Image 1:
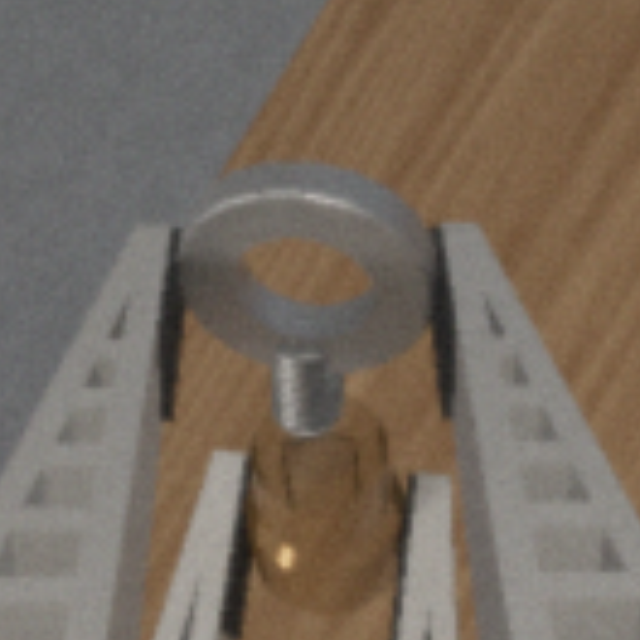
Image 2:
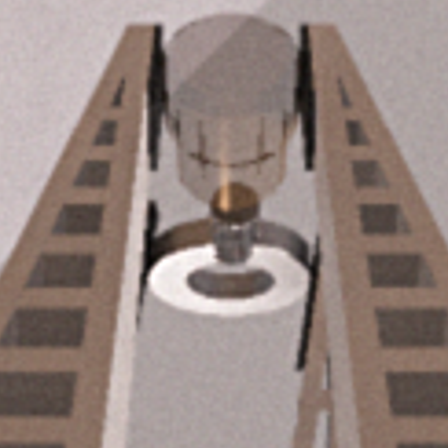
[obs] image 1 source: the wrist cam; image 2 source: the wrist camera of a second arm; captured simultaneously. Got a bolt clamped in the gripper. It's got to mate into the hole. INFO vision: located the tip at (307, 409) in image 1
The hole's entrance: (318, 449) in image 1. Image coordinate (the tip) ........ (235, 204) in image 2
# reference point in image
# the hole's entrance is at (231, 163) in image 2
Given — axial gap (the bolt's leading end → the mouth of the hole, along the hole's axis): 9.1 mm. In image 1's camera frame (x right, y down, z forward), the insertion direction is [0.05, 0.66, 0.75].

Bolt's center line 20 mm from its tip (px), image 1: (306, 283)
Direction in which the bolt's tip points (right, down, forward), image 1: [-0.01, 0.75, 0.67]
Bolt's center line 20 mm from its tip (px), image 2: (230, 263)
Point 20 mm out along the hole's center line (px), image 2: (231, 241)
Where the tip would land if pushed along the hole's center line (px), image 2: (235, 167)
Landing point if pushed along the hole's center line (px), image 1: (312, 453)
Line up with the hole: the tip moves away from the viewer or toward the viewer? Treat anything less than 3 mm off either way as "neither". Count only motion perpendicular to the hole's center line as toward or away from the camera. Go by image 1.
neither
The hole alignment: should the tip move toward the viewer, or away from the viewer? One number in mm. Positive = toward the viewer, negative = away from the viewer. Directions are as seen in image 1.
0
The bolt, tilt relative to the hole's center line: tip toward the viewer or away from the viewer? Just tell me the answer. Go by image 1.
Toward
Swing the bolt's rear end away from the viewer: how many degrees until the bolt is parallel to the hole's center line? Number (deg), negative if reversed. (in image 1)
-6
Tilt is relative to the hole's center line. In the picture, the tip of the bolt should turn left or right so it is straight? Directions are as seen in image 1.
right
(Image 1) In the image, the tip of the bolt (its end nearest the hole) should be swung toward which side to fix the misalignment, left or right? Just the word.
right
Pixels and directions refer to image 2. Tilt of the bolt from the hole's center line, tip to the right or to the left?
Right
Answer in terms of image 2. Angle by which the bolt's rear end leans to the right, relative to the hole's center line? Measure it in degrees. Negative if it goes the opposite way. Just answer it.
-2
